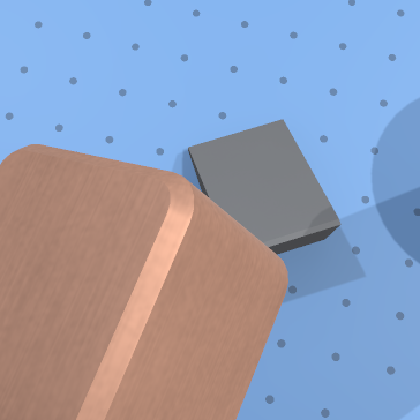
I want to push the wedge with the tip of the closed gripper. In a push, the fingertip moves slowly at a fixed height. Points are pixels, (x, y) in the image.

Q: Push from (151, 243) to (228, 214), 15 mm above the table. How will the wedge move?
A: It slides along with almost no turn.

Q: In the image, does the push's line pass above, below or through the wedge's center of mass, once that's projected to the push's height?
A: Through it

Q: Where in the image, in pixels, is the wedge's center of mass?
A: (264, 203)

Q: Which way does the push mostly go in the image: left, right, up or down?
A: right
